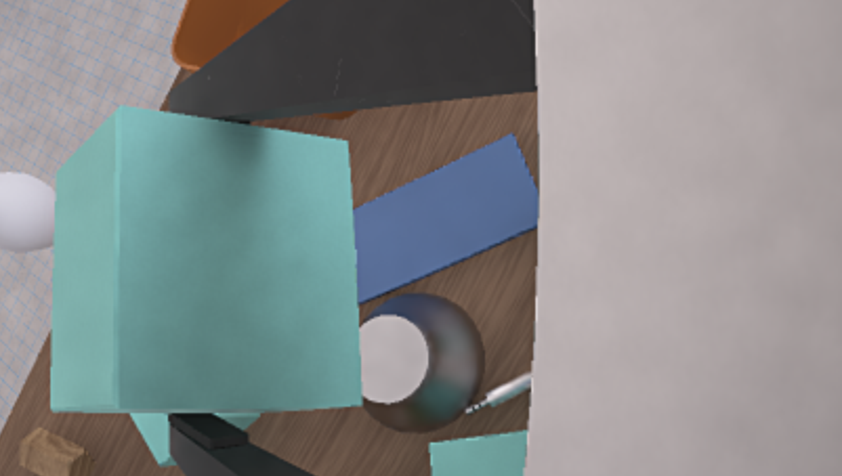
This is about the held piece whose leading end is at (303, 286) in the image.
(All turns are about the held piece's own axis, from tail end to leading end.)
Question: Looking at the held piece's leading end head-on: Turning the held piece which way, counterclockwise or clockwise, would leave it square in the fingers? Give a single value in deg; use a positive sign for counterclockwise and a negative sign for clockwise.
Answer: 16
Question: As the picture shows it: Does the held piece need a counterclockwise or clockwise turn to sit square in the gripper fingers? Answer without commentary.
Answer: clockwise
